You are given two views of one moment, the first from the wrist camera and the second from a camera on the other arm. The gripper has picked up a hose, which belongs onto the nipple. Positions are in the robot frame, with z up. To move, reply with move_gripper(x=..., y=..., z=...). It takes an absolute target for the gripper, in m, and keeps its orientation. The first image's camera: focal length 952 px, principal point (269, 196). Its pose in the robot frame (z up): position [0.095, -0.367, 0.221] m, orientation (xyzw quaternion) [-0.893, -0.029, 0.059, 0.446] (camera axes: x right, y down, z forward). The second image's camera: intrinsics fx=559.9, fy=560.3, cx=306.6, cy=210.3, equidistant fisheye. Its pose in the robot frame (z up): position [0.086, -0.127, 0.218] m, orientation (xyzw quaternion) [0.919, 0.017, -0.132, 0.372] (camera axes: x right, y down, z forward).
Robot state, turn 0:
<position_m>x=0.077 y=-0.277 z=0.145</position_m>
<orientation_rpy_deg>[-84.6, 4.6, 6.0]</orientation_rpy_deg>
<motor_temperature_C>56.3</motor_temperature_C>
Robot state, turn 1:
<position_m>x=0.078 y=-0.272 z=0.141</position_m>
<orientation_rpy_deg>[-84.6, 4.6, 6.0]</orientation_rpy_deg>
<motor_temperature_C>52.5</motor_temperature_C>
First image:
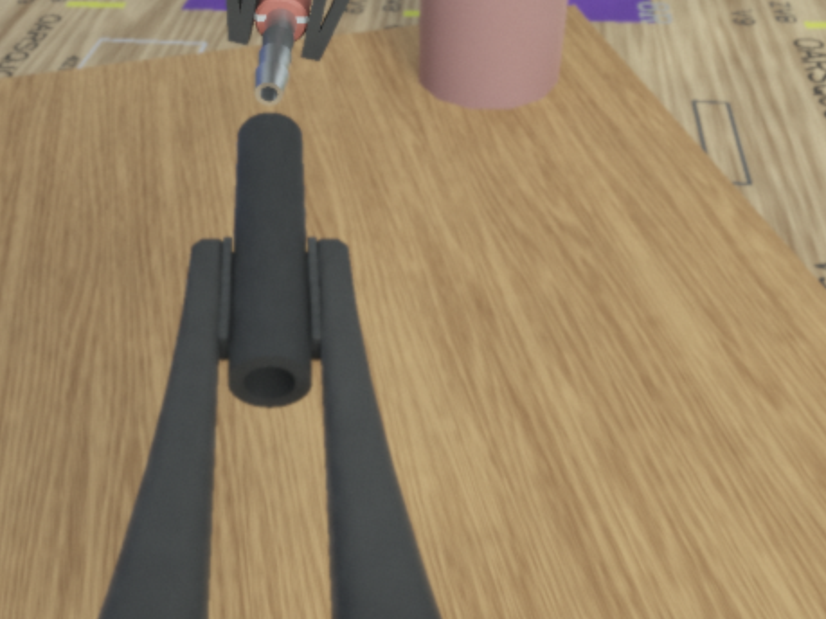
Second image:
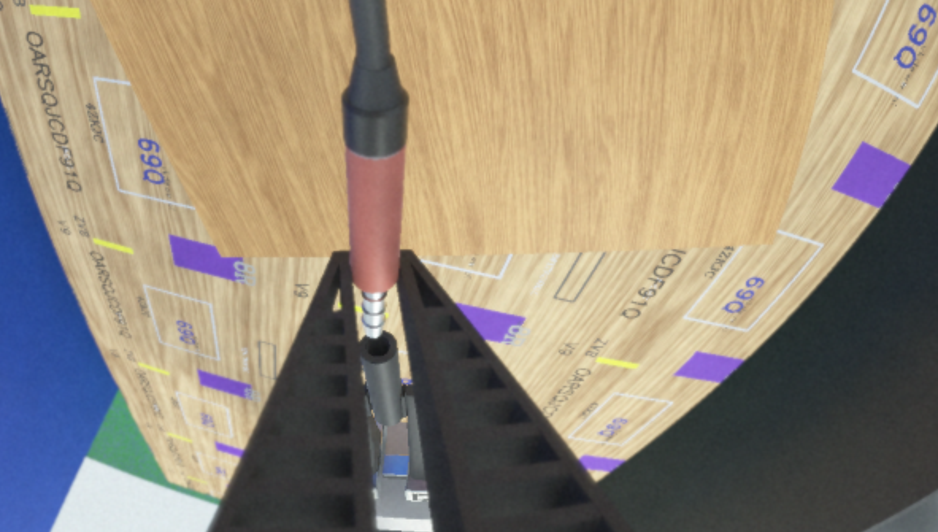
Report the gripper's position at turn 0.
x=0.077 y=-0.277 z=0.145
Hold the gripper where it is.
move_gripper(x=0.078, y=-0.272, z=0.141)
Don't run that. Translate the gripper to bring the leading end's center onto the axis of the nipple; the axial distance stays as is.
move_gripper(x=0.077, y=-0.272, z=0.142)
